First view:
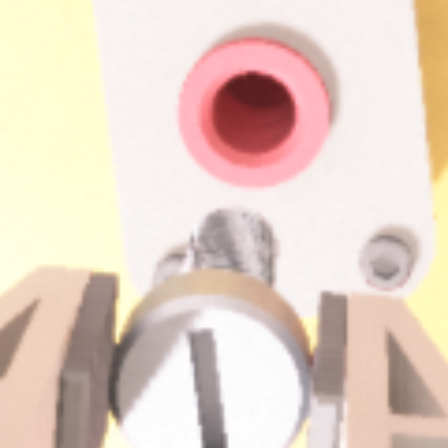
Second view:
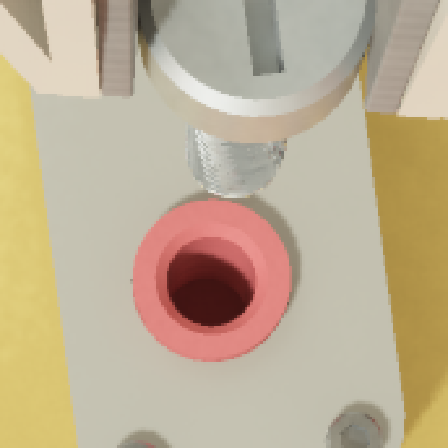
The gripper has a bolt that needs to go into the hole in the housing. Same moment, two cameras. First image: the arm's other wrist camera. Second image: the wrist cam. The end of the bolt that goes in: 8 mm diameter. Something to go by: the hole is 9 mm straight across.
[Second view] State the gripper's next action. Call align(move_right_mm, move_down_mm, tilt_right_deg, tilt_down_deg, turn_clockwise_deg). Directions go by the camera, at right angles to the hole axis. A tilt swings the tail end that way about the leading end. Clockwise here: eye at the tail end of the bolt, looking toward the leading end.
align(-0.3, 0.2, 0, 0, 0)
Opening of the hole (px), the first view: (253,116)
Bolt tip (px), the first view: (233,247)
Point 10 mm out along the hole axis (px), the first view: (248,145)
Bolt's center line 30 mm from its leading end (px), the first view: (210,386)
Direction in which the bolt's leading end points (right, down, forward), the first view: [0.02, -0.21, 0.98]
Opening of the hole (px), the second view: (211,278)
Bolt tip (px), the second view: (234,150)
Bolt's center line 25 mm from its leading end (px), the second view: (252,31)
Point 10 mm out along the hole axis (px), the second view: (215,252)
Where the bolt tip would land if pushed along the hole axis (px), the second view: (215,276)
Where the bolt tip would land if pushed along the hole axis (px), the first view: (256,114)
